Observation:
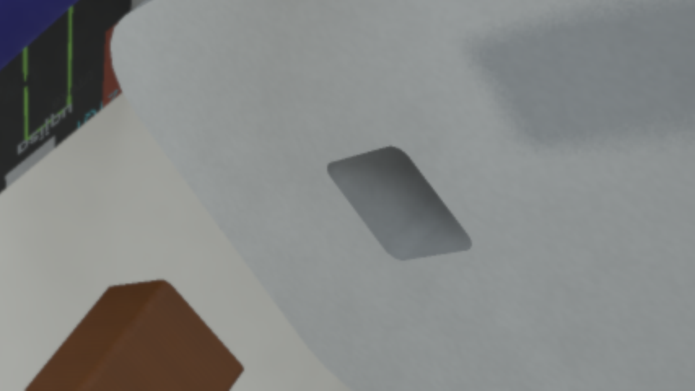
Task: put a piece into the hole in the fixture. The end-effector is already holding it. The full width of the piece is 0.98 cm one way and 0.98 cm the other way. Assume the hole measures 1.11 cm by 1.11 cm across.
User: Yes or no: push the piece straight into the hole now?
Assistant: No. Tilt the piece's tail end 7° to the left, pivoting on its tip. Twist it 2° anticlockwise, as seen from its tail end. Shift the piece 5.7 mm to the right and 2.2 mm further from the camera. Then slide it straight in.

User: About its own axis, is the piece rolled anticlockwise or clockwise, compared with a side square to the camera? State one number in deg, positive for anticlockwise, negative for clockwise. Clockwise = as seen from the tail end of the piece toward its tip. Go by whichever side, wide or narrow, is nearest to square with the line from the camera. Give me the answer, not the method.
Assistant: -22

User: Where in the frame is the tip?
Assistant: (173, 327)

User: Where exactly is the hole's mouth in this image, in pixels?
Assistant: (396, 204)

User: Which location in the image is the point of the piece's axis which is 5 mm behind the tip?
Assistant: (138, 372)

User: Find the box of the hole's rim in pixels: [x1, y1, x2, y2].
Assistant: [321, 143, 478, 262]

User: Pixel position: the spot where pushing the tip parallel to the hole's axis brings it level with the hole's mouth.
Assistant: (356, 149)

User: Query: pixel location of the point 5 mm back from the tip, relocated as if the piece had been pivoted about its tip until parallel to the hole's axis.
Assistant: (133, 366)
